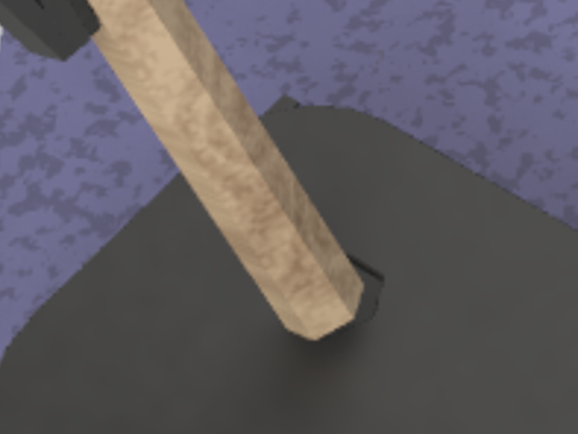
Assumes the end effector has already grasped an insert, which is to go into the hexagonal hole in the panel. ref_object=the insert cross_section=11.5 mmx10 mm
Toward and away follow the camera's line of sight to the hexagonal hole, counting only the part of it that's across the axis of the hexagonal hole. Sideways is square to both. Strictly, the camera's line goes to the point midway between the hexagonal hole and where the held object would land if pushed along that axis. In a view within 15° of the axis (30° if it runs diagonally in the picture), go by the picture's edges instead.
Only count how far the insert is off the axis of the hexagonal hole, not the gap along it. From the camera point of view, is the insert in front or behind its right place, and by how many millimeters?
In front, 2.6 mm

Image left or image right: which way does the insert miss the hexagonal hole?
Image left

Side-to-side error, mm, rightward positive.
-1.9 mm

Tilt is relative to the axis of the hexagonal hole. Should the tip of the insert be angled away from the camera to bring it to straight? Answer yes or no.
yes

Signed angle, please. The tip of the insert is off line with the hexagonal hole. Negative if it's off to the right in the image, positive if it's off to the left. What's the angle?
-11°
